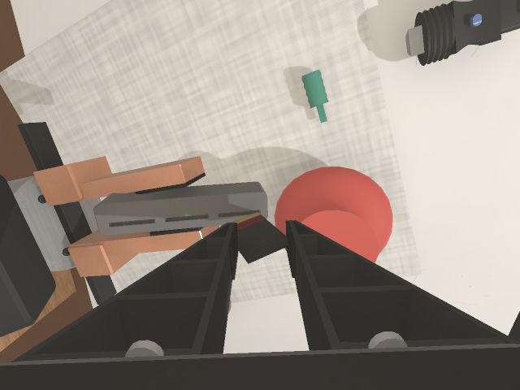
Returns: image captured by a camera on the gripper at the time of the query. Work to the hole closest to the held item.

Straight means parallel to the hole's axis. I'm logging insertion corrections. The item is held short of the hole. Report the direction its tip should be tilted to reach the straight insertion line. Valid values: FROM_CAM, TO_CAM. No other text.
FROM_CAM
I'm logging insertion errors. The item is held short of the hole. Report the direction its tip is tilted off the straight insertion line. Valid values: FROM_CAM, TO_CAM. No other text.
TO_CAM
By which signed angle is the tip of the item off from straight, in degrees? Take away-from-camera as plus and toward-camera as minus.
-2.5°
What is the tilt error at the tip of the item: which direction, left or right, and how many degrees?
Left, 15.8°
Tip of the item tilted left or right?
Left
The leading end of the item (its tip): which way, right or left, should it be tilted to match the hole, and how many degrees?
Right, 15.8°
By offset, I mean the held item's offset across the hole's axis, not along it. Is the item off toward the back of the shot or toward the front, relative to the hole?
Toward the back
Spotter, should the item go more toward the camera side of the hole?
Yes
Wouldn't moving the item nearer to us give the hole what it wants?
Yes
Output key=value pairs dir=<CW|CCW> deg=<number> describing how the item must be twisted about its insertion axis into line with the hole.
dir=CW deg=10.0
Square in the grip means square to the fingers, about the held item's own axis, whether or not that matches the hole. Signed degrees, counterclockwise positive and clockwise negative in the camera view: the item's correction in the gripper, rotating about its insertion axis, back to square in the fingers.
-9.7°
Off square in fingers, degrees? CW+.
-9.7°
